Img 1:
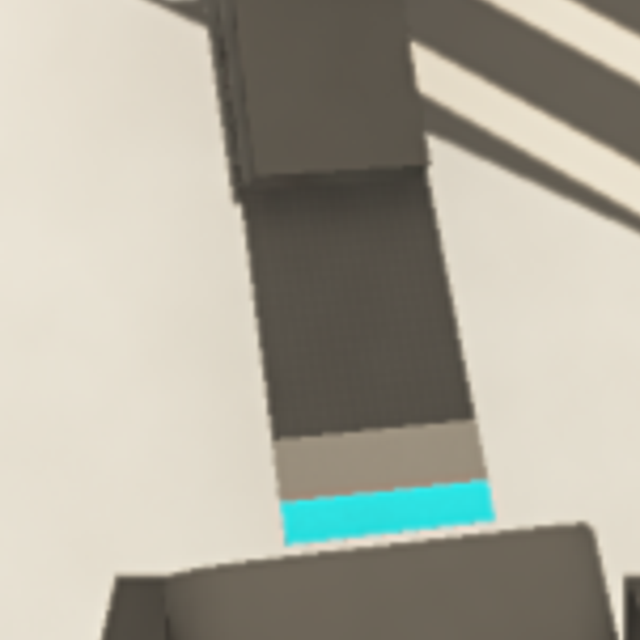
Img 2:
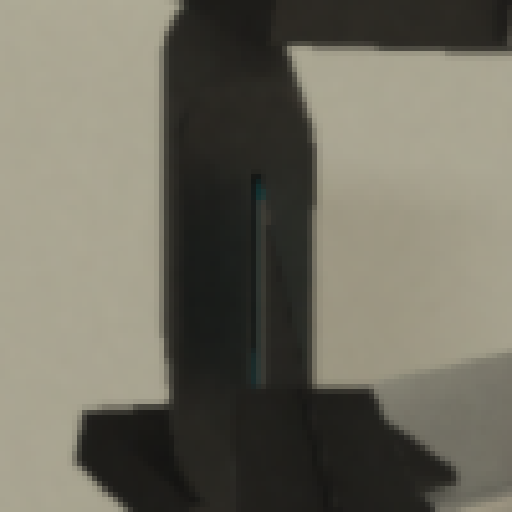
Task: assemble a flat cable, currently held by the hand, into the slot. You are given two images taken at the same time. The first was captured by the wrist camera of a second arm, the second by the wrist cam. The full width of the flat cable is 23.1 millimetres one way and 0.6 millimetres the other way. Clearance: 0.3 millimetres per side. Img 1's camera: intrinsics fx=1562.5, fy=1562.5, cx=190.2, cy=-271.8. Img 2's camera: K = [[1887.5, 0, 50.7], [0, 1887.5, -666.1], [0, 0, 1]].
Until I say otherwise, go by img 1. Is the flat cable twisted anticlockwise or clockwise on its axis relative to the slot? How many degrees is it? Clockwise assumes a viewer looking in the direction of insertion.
0 degrees
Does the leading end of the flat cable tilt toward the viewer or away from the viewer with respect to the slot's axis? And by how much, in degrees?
0 degrees
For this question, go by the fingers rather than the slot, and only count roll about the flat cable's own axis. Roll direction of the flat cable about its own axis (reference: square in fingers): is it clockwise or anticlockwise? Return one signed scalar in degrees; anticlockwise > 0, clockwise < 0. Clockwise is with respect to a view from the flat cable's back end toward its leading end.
0
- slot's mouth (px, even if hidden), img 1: [394, 546]
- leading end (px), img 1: [392, 533]
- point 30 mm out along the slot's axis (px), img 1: [346, 252]
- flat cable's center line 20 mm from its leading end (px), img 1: [359, 333]
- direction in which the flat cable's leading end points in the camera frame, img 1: [0.11, 0.85, -0.52]
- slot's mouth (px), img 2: [256, 287]
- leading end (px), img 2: [257, 293]
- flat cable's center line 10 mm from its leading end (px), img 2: [268, 343]
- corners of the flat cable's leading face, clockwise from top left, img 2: [255, 186], [260, 186], [259, 399], [254, 399]
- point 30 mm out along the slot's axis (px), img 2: [291, 452]
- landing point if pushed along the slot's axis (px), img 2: [256, 287]
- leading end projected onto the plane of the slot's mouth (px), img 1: [394, 546]
